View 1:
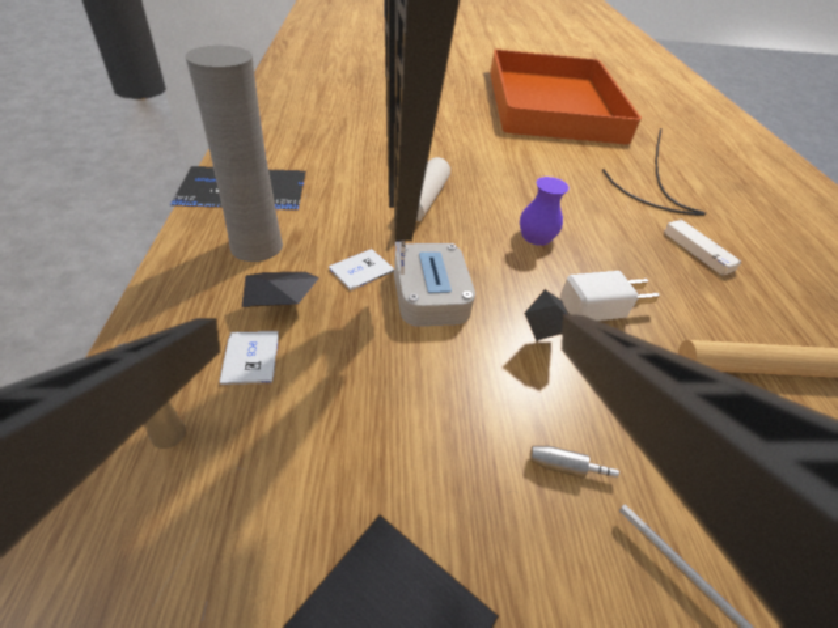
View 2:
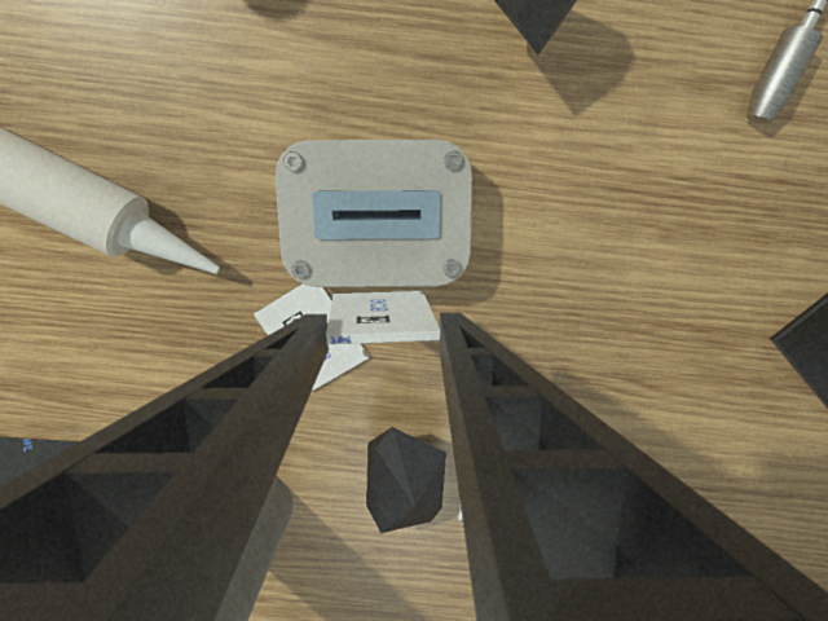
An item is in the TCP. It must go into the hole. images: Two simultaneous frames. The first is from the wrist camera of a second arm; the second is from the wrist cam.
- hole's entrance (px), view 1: (434, 270)
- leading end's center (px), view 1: (399, 259)
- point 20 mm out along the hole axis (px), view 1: (438, 242)
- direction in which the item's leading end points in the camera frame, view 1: [-0.05, 0.63, 0.78]
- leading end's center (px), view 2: (378, 296)
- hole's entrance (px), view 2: (376, 215)
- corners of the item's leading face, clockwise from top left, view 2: (333, 293), (422, 290), (422, 298), (333, 301)
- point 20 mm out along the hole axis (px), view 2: (370, 221)
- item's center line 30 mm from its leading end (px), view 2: (383, 334)
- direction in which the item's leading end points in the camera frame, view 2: [-0.10, -0.30, 0.95]
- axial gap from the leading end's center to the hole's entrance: 0.96 cm
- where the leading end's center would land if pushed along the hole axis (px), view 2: (380, 288)
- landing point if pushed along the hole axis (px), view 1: (398, 272)

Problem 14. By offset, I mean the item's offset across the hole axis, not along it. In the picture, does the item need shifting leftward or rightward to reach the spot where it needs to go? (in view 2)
It needs shifting leftward.

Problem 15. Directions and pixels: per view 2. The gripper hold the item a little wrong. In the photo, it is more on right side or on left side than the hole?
Right side

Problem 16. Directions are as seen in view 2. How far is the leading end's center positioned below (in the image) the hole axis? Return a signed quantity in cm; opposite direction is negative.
2.08

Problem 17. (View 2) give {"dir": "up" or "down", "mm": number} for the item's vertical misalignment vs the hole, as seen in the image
{"dir": "down", "mm": 20.8}

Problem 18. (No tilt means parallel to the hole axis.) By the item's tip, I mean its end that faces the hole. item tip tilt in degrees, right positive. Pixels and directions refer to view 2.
-6

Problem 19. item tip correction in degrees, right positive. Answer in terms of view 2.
6

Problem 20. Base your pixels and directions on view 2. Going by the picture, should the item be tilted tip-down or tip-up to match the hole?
tip-down

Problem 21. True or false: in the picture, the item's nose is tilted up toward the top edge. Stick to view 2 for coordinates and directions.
True

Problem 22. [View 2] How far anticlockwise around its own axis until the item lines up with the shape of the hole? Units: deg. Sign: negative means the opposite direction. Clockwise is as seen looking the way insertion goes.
0

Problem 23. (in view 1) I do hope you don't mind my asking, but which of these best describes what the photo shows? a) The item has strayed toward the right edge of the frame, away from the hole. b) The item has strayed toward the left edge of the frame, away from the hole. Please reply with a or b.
b

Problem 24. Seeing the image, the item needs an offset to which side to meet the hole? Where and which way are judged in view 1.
The right
